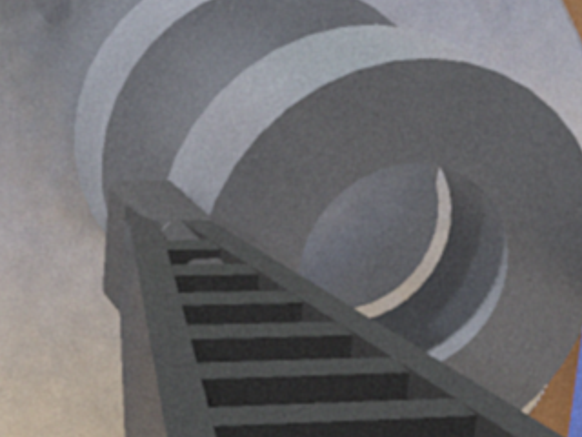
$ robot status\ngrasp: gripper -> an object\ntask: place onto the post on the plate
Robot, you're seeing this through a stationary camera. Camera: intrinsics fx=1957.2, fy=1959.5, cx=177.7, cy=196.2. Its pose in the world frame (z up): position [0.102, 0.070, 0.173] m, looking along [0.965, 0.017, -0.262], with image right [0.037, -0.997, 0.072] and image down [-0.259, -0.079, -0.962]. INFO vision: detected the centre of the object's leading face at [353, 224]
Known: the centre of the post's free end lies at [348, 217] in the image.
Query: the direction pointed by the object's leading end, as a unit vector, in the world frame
[0.95, 0.30, 0.03]

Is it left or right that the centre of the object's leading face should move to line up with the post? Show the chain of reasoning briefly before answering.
Leading end at [353, 224], post at [348, 217]
Gap along the axis ≈ 5.8 mm
Pushed straight on, it lands at [336, 210]
Its miss has a component of 12.0 px left
Scale that way ≈ 7.86 px/mm
Offset = 12.0 / 7.86 = 1.5 mm
Final answer: right

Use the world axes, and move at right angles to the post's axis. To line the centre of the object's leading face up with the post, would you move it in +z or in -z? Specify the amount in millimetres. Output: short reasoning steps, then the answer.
Move right ≈ 1.5 mm, along [0.31, -0.95, 0.08]
Move down in the image ≈ 1.0 mm, along [0.02, -0.07, -1.00]
z: 1.5 × 0.08 + 1.0 × -1.0 = -0.9 mm
Final answer: -z, 0.9 mm

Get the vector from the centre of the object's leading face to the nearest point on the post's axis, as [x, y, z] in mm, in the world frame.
[0.5, -1.5, -0.8]

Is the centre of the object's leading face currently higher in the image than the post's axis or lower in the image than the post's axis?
higher

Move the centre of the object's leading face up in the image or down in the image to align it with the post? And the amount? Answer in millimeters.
down, 1.0 mm

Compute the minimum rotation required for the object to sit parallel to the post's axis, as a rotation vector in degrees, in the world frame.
[-1, 2, 0]
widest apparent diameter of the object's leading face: 407 px
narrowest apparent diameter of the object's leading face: 360 px
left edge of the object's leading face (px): [156, 240]
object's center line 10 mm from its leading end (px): [384, 252]
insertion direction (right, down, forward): [-0.27, -0.27, 0.92]
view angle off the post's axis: 27°
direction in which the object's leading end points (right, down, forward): [-0.26, -0.30, 0.92]
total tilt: 2°
